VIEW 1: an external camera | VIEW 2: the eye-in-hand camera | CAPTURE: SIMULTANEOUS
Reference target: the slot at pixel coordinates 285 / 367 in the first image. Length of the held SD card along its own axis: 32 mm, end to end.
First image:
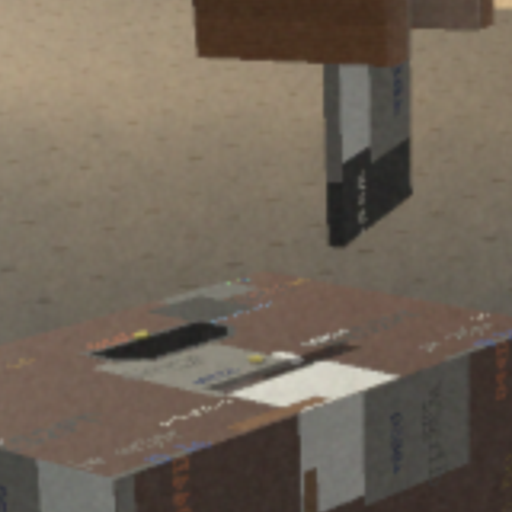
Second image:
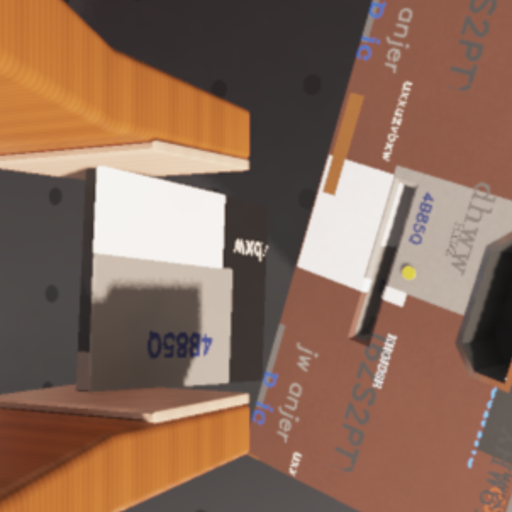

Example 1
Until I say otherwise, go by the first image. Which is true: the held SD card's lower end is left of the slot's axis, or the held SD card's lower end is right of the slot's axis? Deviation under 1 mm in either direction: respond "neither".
Right
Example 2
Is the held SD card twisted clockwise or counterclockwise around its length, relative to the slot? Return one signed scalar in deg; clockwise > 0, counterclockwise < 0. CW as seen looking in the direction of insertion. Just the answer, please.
-19
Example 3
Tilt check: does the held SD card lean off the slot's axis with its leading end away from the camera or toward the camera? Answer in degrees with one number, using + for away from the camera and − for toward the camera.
4
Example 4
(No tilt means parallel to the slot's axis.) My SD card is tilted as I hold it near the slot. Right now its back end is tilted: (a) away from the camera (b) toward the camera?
b
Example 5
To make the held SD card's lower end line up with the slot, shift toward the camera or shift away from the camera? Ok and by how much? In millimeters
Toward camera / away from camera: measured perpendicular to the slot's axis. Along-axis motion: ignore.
Toward, 0.4 mm
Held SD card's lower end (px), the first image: [371, 221]
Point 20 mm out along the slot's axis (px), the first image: [280, 207]
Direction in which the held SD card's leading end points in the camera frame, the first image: [0.01, 0.90, 0.43]
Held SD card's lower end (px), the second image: [259, 293]
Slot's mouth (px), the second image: [382, 263]
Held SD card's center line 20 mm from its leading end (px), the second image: [162, 284]
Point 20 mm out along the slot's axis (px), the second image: [315, 260]
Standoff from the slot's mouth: 18.0 mm
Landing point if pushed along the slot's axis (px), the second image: [324, 291]
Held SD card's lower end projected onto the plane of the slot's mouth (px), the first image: [373, 364]
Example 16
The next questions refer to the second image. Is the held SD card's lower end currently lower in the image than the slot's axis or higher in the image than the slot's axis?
Lower
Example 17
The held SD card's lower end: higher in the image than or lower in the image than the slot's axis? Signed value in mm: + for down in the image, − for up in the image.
4.5
